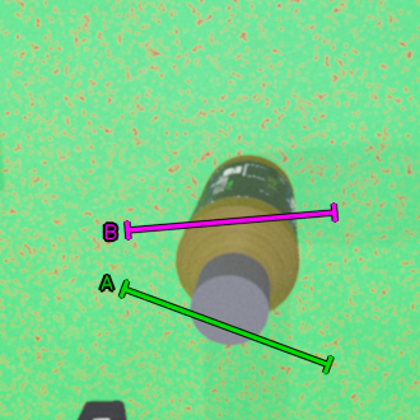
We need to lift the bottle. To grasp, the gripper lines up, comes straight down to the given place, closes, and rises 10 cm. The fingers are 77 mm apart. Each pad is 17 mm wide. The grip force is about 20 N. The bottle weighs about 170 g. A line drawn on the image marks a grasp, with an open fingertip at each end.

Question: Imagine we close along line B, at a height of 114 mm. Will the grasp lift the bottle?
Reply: No
